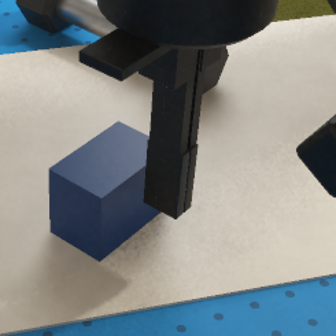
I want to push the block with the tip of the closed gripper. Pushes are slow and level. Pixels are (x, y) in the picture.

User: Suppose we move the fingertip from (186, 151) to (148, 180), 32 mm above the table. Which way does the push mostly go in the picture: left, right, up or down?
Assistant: left

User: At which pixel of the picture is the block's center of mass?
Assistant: (109, 189)

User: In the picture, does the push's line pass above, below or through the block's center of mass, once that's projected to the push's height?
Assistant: Below it

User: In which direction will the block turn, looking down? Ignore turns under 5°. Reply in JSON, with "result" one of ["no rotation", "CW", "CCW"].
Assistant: {"result": "CW"}
